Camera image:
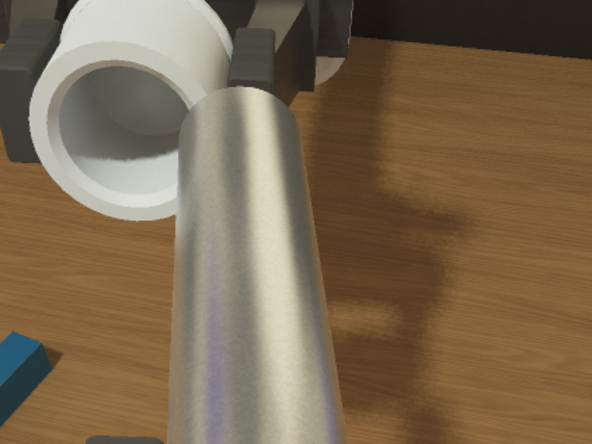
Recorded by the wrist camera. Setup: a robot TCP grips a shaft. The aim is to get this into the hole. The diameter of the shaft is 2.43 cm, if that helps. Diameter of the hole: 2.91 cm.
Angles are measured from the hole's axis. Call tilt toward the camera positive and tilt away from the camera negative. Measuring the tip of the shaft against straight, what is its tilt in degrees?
+3°

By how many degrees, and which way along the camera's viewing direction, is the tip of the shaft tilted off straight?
3° toward the camera

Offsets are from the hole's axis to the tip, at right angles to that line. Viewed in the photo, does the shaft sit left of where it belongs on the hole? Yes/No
No

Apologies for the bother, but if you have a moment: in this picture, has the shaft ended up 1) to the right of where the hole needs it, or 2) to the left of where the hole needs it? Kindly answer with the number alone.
1

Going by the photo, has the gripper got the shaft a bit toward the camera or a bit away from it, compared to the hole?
A bit toward the camera, 10 mm.

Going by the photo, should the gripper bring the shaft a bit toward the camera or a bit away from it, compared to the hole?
A bit away from the camera, 10 mm.

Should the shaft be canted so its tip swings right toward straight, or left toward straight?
Right

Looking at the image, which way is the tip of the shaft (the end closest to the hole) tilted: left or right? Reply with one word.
left
